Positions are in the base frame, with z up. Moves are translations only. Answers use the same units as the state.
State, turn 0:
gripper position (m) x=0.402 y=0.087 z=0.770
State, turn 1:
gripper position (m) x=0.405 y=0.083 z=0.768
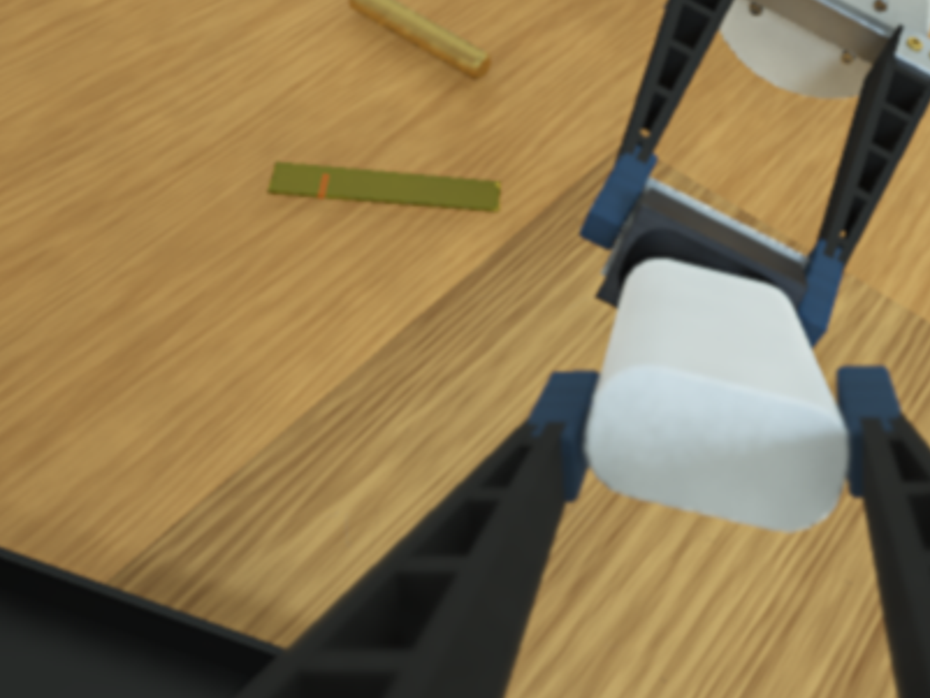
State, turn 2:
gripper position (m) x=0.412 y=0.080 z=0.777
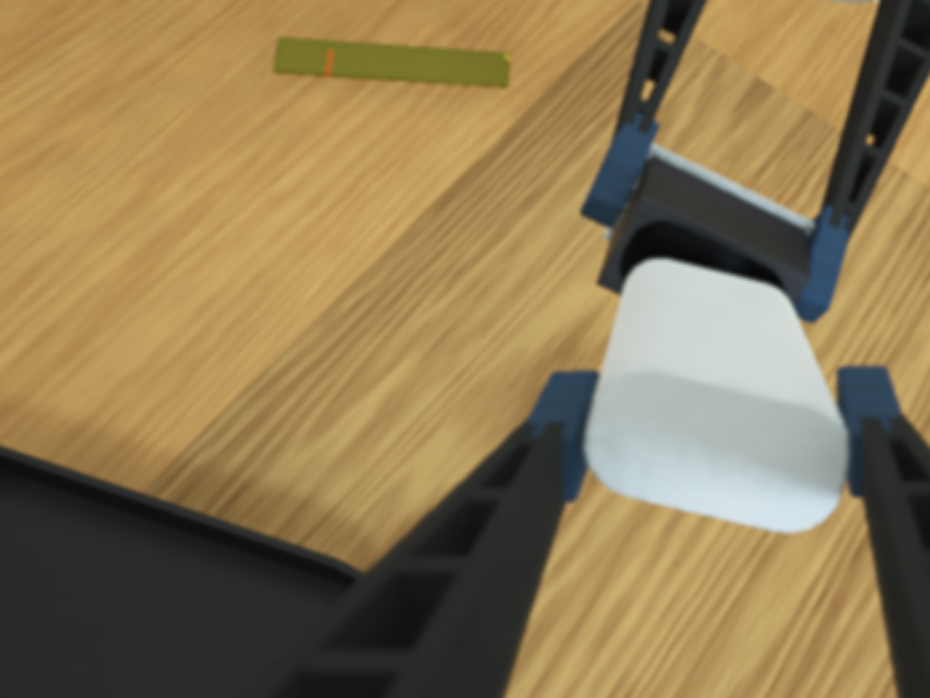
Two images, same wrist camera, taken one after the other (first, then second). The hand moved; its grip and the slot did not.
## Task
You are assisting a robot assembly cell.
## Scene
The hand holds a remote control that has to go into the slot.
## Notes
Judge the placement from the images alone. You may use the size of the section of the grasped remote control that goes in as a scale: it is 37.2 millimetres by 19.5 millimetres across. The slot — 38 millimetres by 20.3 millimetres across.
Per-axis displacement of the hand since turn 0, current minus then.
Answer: x=0.010 y=-0.007 z=0.007
